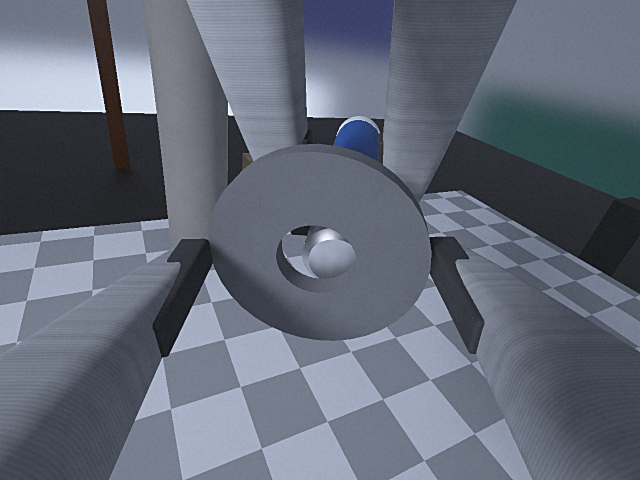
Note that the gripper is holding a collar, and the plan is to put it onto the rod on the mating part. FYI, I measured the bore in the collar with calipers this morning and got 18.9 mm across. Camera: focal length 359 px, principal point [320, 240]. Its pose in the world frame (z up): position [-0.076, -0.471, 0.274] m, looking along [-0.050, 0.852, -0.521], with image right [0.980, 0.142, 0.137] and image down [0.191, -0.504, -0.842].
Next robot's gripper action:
Shift the collar 5 mm right and 3 mm away from the camera. Then guide it straight on.
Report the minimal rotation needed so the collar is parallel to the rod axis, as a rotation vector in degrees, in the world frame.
[0, 0, 0]
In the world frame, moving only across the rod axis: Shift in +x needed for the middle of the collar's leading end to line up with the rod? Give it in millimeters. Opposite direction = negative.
4
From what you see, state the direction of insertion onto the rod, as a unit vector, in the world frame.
[0.00, 1.00, 0.01]
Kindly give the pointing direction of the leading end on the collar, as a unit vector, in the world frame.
[0.00, 1.00, 0.01]
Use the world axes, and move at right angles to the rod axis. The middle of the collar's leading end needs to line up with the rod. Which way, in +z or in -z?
-z
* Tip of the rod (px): [334, 262]
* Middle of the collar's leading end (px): [319, 247]
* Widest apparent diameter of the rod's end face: 54 px
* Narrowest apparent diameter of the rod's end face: 44 px
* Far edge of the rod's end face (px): [329, 282]
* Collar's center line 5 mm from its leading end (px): [316, 259]
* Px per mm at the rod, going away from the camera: 3.3
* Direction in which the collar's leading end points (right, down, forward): [0.14, -0.51, 0.85]
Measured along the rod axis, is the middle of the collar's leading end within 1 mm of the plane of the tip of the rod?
Yes
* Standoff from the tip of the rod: 0 mm
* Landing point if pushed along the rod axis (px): [319, 247]
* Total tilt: 0°
